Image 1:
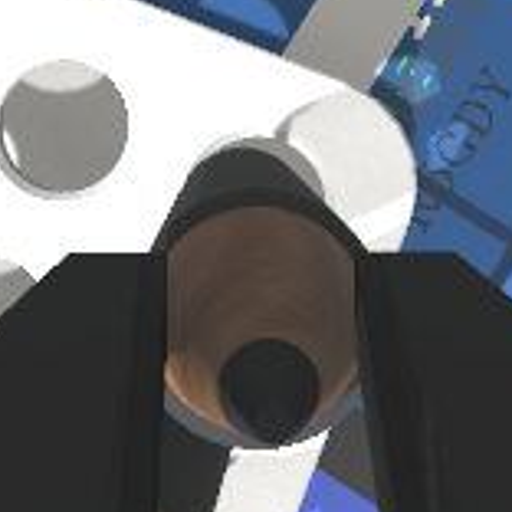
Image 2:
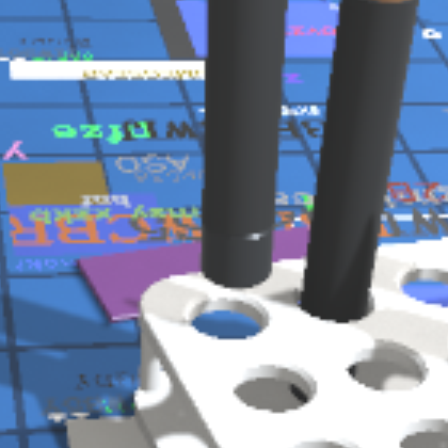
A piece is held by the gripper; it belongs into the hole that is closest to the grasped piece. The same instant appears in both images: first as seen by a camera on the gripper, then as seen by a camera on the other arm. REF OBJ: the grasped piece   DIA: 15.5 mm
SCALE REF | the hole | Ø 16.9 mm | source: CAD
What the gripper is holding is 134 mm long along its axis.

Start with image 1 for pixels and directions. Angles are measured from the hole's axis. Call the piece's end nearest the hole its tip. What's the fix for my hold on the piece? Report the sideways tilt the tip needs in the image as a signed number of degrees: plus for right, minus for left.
4°
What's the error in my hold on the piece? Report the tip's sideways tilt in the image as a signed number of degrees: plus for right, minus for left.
-4°
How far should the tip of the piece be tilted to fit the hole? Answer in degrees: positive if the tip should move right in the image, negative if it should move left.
+4°
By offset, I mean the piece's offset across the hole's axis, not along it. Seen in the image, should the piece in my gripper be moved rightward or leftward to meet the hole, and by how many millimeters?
Rightward, 1 mm
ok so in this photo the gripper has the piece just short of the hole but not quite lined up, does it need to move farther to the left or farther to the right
farther to the right
